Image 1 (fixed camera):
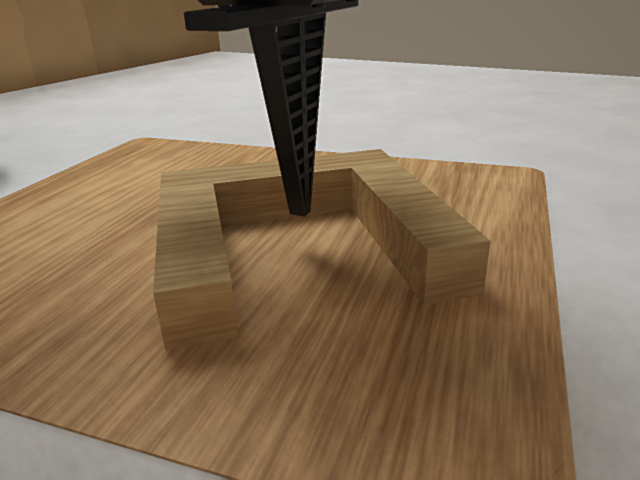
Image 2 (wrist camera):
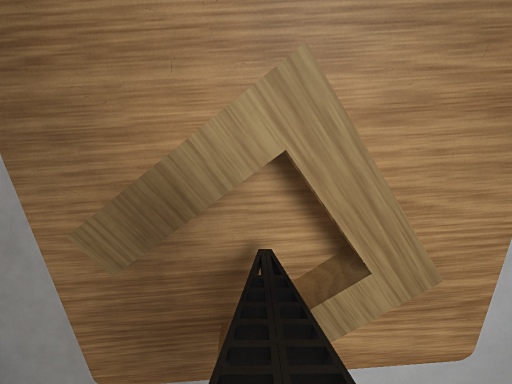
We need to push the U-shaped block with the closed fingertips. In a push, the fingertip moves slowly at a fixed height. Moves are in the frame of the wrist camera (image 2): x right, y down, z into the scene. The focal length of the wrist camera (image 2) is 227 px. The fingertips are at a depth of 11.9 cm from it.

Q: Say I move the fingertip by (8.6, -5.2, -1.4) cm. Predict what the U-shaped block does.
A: It slides along with almost no turn.

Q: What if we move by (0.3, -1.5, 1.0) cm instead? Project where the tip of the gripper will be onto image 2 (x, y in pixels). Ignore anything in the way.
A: (268, 223)

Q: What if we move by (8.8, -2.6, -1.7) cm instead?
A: (462, 207)

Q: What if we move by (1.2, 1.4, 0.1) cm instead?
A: (287, 281)

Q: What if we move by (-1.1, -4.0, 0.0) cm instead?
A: (244, 178)
